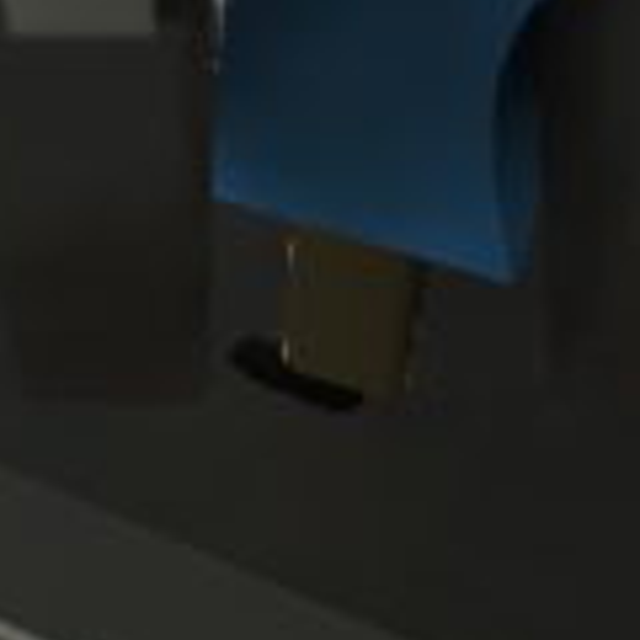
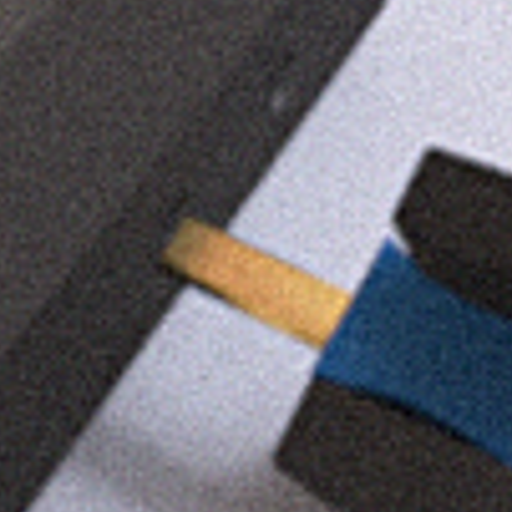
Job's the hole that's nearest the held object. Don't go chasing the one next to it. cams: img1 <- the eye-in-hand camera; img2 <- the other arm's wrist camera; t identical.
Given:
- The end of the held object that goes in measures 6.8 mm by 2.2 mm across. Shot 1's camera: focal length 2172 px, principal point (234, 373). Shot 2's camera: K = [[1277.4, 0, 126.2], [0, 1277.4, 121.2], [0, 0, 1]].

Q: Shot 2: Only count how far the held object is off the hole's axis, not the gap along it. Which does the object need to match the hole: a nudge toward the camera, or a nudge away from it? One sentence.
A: It needs a nudge away from the camera.

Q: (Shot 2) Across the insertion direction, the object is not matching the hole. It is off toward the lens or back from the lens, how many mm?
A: Toward the lens, 1.2 mm.

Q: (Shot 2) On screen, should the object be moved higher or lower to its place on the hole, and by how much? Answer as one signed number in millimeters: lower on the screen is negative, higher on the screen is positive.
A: +2.2 mm

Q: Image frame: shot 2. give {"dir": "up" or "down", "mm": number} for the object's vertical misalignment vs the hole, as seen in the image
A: {"dir": "down", "mm": 2.2}

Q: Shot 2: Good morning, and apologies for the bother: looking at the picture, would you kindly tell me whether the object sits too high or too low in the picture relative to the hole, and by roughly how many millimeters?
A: Too low, by 2.2 mm
